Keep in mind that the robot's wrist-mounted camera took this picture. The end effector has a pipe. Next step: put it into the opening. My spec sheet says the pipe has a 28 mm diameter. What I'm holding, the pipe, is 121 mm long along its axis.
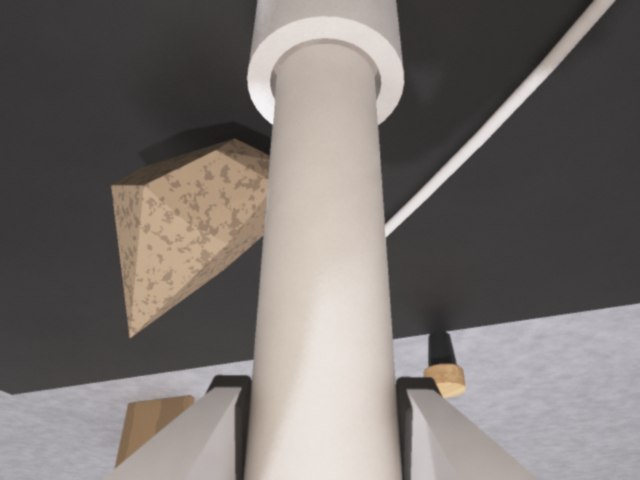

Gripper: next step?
It's lined up and straight, so push it straight in.
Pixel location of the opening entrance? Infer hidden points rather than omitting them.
[325, 85]
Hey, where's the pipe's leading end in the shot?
[325, 85]
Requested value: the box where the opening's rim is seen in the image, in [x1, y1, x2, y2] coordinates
[270, 38, 381, 126]
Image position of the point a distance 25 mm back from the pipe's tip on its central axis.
[325, 150]
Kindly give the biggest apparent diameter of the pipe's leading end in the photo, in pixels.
98
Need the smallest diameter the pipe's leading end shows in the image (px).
78
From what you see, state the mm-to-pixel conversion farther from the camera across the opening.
2.8
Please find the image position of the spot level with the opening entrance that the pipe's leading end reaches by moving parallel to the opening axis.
[325, 85]
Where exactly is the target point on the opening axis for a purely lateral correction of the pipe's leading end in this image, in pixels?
[325, 86]
